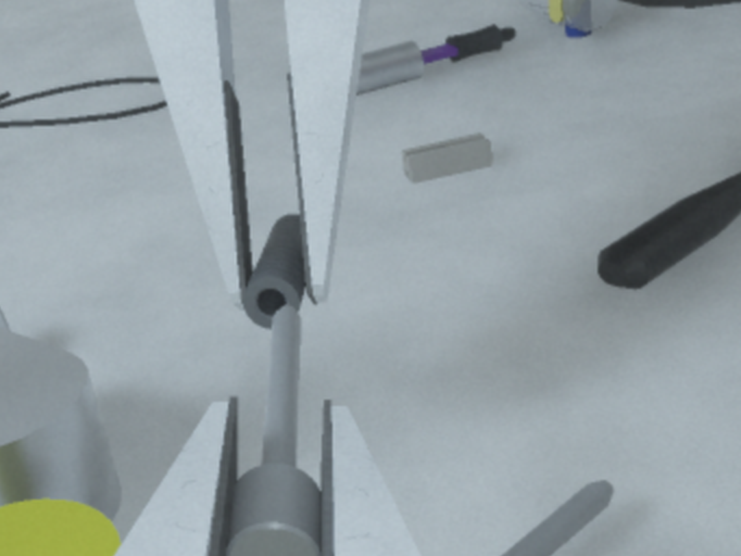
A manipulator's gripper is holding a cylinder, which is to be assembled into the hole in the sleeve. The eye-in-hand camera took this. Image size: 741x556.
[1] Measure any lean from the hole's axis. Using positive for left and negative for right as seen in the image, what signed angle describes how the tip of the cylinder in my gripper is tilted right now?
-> 7°
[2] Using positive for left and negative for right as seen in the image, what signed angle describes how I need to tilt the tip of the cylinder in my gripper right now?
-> -7°
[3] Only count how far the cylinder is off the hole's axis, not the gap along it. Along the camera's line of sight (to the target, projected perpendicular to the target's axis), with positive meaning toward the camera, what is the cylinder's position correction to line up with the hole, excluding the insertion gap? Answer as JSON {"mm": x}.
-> {"mm": -3}
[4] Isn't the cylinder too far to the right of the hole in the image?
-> Yes
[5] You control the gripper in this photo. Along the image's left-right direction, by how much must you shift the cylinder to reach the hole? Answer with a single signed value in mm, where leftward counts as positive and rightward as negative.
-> +3 mm
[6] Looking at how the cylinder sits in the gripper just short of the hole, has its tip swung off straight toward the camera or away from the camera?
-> Its tip has swung 4° toward the camera.
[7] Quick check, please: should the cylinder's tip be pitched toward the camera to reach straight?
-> No
